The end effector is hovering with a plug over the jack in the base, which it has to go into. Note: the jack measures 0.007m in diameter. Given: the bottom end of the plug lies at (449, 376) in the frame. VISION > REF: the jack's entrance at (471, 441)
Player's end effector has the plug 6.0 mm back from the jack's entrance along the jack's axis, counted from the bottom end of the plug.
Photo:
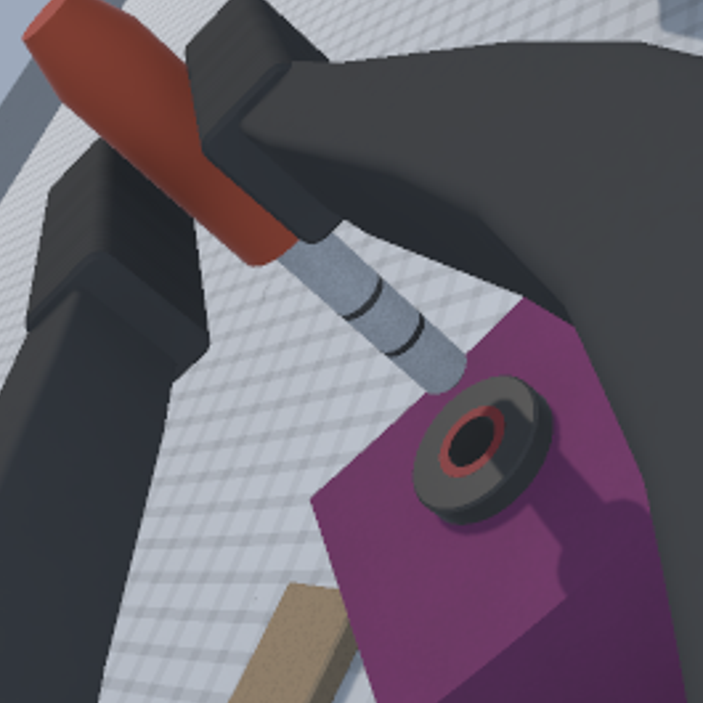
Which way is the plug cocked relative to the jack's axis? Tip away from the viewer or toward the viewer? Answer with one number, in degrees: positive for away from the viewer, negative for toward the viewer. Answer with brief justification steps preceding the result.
If it were straight, the plug would be seen about 55° from end-on
It's seen about 54° from end-on
Its rear end leans 55 - 54 = 1° toward the viewer, so its tip points away from the viewer
Answer: 1
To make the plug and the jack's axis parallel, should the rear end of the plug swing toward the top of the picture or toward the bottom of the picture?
Down
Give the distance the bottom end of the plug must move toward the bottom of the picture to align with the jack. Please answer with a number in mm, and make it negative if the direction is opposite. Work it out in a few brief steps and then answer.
Tip at (449, 376), jack at (471, 441)
Gap along the axis ≈ 6.0 mm
Pushed straight in, it lands at (480, 401)
Its miss has a component of 36.2 px toward the top of the picture
Scale that way ≈ 8.38 px/mm
Offset = 36.2 / 8.38 = 4.3 mm
Answer: 4.3
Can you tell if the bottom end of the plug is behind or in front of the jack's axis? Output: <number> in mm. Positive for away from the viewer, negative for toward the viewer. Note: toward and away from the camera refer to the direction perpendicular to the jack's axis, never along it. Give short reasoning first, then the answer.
Tip at (449, 376), jack at (471, 441)
Gap along the axis ≈ 6.0 mm
Pushed straight in, it lands at (480, 401)
Its miss has a component of 18.8 px away from the viewer
Scale that way ≈ 4.93 px/mm
Offset = 18.8 / 4.93 = 3.8 mm
Answer: 3.8
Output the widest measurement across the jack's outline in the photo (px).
59 px
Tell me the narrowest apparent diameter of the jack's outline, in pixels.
35 px
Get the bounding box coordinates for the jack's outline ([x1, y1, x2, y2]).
[448, 416, 495, 466]
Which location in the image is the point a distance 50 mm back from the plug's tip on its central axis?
(149, 105)
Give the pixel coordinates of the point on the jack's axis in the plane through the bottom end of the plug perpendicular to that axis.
(440, 416)
